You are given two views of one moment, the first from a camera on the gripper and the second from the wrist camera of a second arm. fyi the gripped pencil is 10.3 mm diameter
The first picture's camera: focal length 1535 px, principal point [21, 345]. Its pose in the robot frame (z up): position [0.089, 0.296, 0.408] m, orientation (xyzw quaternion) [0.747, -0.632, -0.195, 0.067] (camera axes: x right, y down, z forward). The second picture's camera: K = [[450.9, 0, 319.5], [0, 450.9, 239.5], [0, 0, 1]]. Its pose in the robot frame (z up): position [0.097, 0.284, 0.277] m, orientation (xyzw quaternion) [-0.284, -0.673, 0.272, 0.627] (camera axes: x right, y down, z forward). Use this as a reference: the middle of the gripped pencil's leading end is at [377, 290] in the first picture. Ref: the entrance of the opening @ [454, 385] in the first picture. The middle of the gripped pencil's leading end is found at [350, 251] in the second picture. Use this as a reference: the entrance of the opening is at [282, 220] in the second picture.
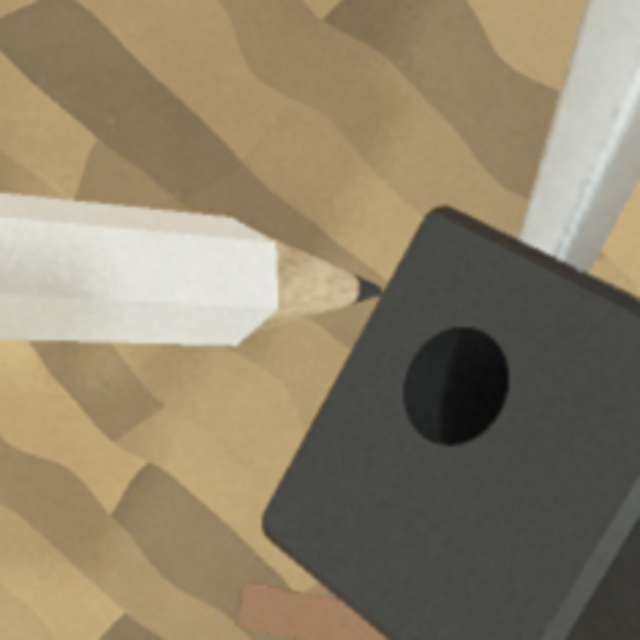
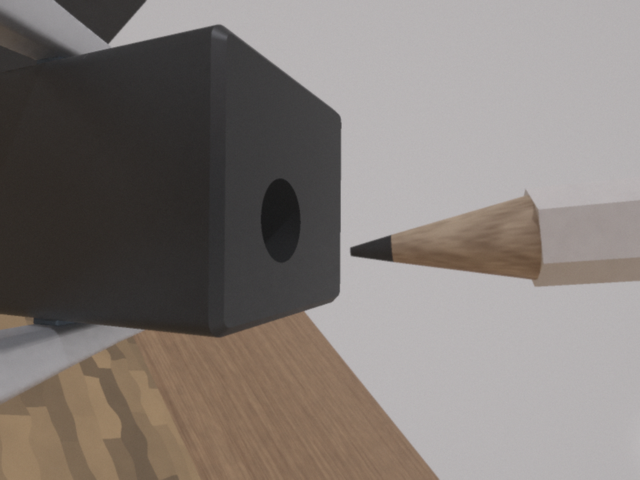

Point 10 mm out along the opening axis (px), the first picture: [390, 363]
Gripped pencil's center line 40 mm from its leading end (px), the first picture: [36, 268]
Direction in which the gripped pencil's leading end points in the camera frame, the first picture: [0.76, 0.02, 0.65]
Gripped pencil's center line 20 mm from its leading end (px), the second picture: [540, 236]
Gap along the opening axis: 11.5 mm
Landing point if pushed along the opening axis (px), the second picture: [263, 250]
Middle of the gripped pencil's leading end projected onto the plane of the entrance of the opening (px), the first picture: [450, 320]

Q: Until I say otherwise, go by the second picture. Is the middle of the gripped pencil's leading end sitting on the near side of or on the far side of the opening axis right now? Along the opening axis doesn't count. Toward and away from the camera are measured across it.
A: Near side

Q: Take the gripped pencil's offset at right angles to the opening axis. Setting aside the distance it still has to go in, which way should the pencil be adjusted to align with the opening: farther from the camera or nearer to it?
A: Farther

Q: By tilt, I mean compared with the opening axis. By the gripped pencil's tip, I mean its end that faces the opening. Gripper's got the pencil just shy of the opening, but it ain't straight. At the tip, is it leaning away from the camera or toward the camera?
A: Toward

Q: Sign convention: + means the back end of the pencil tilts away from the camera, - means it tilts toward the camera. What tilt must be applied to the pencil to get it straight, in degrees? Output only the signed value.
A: -10

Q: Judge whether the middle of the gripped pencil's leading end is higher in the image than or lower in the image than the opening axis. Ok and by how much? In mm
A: Lower, 3.8 mm

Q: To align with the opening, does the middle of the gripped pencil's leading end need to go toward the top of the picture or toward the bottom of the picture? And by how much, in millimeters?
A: Up, 3.8 mm
